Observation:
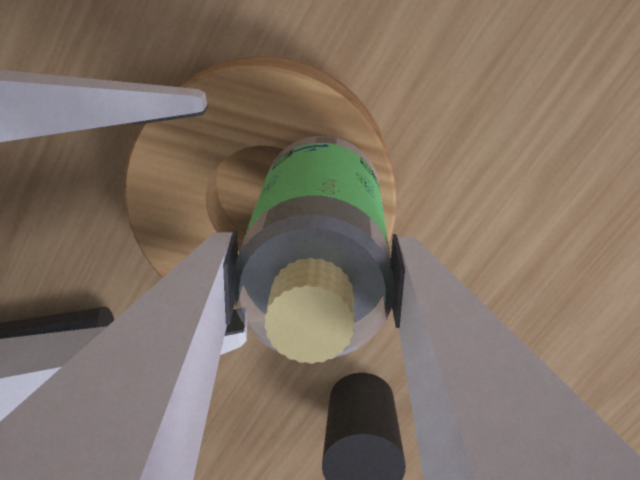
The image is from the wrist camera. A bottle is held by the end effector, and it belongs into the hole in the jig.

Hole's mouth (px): [265, 204]
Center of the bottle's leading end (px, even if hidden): [322, 189]
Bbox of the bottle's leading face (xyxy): [272, 141, 372, 235]
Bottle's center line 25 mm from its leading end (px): [319, 220]
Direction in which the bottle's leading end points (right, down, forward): [0.04, -0.40, 0.91]
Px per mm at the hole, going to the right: 3.2
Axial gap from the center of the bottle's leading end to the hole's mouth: 0.3 mm
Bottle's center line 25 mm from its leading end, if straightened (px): [318, 220]
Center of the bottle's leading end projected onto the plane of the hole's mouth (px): [322, 189]
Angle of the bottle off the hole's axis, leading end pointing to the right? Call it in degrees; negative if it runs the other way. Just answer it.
-0.5
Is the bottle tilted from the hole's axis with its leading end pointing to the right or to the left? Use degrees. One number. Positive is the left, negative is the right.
0.5
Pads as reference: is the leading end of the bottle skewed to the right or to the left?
Right
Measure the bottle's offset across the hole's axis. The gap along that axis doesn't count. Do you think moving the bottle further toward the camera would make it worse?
Yes
